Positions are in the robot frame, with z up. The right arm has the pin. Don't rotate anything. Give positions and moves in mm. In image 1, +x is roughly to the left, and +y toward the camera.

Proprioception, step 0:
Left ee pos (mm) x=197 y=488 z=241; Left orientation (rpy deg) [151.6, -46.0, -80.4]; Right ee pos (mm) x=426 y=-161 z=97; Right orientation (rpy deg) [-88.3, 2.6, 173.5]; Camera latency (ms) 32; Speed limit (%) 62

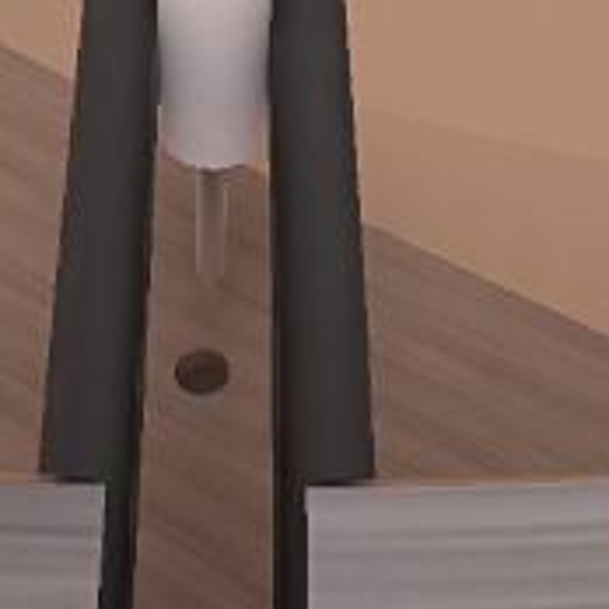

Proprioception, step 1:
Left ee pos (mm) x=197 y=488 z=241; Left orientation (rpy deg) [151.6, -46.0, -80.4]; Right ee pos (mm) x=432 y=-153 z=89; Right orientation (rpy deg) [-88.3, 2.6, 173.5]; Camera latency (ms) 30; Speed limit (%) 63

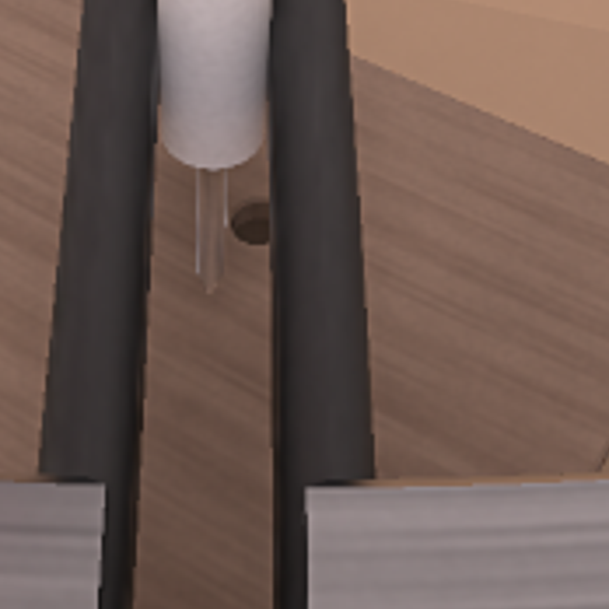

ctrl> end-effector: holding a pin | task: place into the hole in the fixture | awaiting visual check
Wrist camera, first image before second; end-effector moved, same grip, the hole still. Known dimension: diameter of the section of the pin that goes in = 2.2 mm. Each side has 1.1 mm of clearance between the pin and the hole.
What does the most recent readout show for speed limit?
63%

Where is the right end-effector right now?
x=432 y=-153 z=89
